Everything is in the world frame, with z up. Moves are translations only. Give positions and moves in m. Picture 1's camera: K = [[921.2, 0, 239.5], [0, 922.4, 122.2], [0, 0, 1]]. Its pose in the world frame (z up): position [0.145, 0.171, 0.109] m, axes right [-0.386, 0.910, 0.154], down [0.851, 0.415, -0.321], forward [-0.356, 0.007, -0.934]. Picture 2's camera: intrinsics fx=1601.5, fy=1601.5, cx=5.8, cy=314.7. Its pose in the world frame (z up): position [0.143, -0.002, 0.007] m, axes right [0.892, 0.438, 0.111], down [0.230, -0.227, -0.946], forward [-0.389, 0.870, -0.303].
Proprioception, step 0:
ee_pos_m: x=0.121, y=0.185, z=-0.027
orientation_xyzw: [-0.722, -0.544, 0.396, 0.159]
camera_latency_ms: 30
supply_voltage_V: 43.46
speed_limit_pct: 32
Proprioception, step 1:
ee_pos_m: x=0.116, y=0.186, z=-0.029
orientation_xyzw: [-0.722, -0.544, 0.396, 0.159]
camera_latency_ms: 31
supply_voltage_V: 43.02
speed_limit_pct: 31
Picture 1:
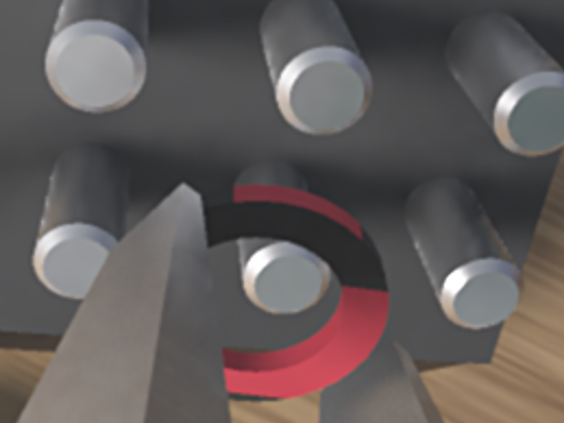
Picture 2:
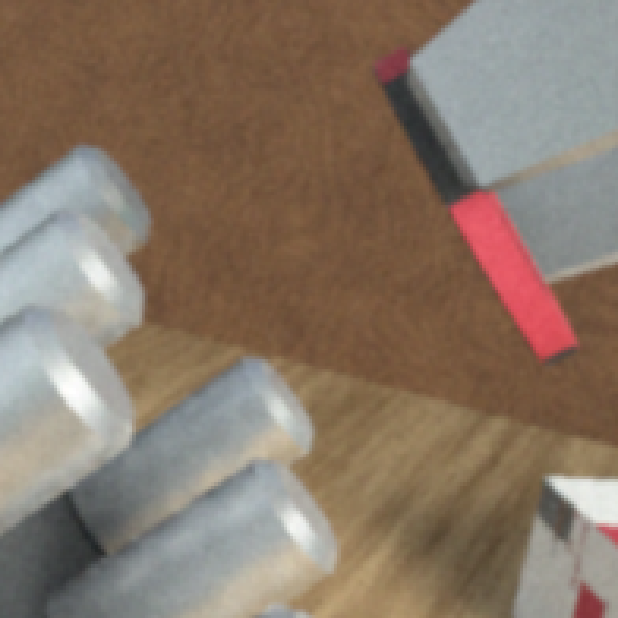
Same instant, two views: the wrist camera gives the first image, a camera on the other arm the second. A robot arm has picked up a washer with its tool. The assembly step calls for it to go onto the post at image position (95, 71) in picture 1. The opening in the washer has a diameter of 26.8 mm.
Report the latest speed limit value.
31%
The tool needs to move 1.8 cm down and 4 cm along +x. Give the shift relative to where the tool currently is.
x=0.040, y=0.000, z=-0.018
